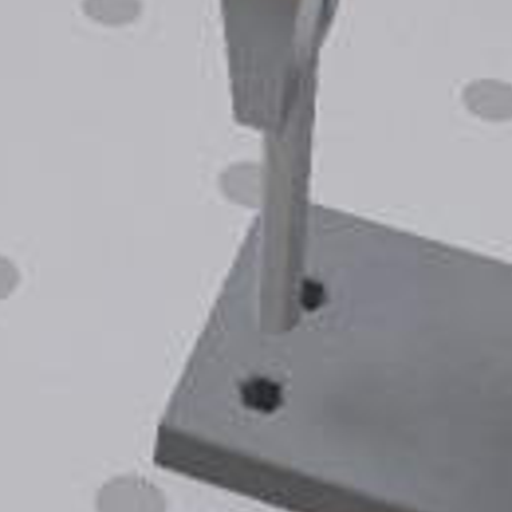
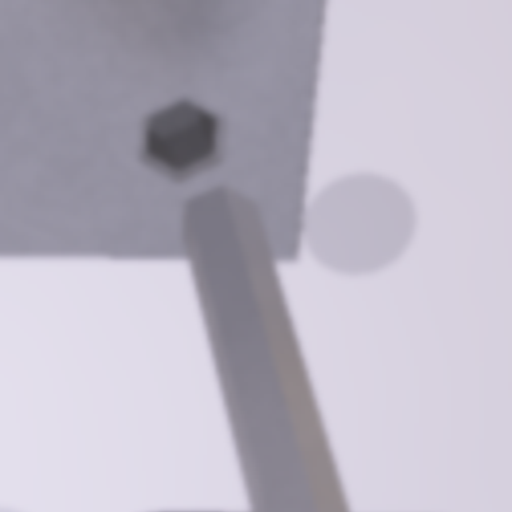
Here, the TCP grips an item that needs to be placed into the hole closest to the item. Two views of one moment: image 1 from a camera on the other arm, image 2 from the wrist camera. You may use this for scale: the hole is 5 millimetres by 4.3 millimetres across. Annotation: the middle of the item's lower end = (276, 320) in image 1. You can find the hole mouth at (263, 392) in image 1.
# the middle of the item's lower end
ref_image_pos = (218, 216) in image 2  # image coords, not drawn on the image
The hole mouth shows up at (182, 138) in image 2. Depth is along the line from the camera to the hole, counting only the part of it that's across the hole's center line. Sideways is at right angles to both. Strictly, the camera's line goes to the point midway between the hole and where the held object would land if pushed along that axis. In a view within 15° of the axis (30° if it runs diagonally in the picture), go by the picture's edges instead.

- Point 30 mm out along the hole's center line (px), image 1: (299, 190)
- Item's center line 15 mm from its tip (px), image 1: (283, 208)
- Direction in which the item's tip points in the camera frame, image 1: [0.03, 0.74, 0.67]
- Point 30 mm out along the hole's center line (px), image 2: (288, 370)
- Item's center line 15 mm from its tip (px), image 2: (257, 358)
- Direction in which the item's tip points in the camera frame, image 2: [0.05, -0.41, 0.91]
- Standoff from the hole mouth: 1.1 cm
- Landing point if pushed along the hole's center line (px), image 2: (182, 138)
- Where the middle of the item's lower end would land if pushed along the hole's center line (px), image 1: (263, 392)
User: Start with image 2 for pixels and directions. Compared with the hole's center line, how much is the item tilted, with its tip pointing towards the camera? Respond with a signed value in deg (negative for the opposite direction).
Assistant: 3
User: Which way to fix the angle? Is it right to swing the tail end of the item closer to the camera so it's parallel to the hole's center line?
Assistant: Yes
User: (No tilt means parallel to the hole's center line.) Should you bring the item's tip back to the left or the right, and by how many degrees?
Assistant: The left, 5°
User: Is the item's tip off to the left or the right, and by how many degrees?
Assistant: The right, 5°
